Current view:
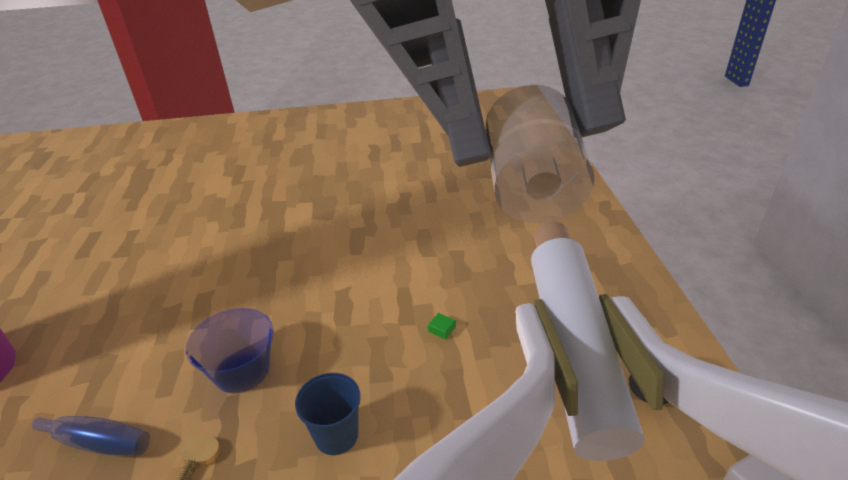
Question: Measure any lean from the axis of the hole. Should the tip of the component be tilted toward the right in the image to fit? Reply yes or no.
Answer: yes
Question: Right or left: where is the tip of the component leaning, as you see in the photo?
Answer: left
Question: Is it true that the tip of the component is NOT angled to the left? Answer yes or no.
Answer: no
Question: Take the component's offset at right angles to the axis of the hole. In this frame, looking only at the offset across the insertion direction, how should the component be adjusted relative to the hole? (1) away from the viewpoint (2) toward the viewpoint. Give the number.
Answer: 2
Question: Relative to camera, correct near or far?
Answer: Near
